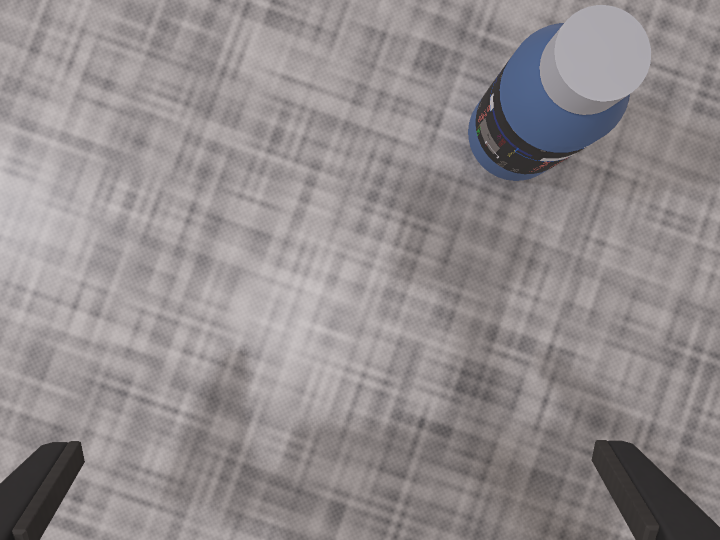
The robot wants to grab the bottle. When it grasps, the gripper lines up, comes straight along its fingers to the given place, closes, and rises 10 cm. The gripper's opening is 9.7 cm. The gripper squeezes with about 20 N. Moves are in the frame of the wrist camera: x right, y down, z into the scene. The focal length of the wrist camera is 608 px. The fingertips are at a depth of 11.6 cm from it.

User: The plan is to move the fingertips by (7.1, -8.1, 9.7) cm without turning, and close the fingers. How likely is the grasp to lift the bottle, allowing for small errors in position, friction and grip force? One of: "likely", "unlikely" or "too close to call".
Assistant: too close to call

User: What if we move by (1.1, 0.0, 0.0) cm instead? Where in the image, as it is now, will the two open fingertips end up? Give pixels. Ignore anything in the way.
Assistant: (144, 450) and (651, 449)

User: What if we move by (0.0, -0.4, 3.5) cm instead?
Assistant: (148, 392) and (538, 392)

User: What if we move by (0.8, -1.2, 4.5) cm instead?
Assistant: (192, 355) and (558, 356)

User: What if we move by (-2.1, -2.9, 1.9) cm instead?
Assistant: (28, 294) and (468, 296)

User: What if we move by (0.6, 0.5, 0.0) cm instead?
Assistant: (117, 477) and (624, 475)

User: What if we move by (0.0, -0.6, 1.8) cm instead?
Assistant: (122, 398) and (561, 398)

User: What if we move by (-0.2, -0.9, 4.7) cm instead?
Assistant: (157, 364) and (520, 365)

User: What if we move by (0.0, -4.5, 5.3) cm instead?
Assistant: (171, 229) and (520, 232)
